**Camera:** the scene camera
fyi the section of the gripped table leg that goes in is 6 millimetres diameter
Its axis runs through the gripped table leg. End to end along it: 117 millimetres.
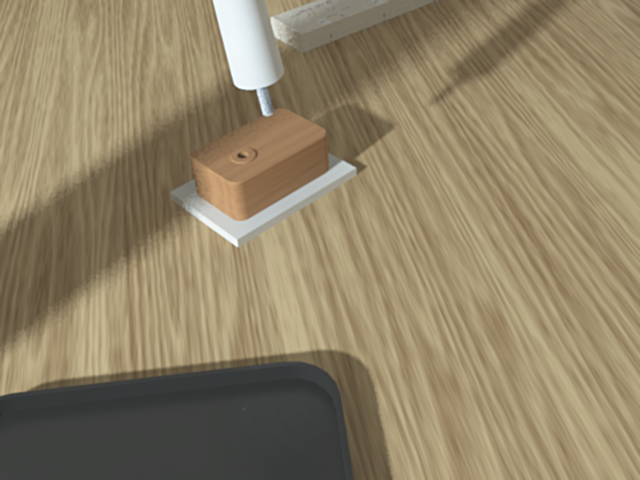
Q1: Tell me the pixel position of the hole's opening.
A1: (243, 155)
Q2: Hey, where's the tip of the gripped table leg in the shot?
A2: (268, 113)
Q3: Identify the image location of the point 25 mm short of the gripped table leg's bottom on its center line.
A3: (257, 70)
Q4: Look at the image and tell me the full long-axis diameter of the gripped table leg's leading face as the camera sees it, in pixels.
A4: 11
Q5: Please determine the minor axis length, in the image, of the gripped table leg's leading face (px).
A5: 5
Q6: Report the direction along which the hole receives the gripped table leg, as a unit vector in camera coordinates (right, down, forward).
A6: [0.06, 0.76, 0.64]
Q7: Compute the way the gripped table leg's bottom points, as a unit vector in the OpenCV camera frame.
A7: [0.18, 0.75, 0.63]
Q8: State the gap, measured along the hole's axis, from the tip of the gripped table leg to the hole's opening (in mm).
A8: 38
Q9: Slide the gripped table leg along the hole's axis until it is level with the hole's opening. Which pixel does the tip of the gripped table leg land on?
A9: (275, 173)
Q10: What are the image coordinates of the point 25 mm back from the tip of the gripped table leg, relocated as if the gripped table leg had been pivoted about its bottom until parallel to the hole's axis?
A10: (263, 69)
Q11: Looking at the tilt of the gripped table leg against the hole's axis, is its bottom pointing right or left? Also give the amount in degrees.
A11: 7° right
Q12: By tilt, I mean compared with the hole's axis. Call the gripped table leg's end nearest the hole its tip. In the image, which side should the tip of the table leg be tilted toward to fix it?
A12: Left
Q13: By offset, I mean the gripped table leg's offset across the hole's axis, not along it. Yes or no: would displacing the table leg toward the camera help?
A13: No
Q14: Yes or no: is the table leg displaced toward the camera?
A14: Yes
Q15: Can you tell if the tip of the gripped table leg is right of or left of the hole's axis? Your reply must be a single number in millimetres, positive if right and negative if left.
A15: 17
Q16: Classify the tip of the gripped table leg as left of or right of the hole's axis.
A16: Right
